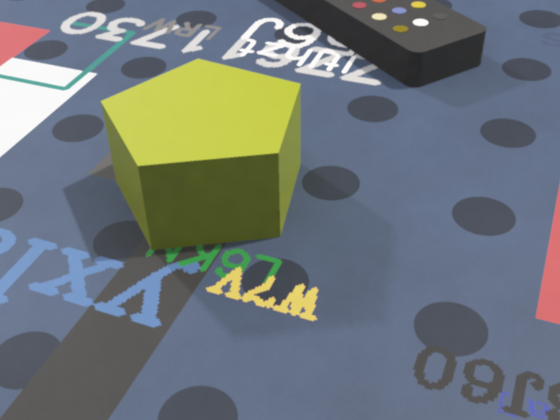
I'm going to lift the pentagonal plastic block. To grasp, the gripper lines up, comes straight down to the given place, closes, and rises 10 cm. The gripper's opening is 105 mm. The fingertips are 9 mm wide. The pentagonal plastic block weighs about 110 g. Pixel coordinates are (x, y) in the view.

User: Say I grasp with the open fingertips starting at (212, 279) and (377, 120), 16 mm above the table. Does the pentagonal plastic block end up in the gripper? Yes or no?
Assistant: No
